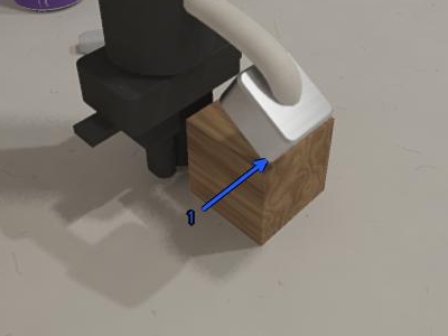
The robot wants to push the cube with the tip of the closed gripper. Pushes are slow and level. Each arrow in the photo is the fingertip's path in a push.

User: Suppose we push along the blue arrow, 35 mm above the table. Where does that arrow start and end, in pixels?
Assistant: From [203, 208] to [264, 161]

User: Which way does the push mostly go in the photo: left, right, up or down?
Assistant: right

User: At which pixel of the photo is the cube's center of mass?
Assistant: [258, 156]

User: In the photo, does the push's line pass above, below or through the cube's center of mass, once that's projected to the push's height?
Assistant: Below it

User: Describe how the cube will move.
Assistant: It slides, and turns counterclockwise by about 15° (seen from above).
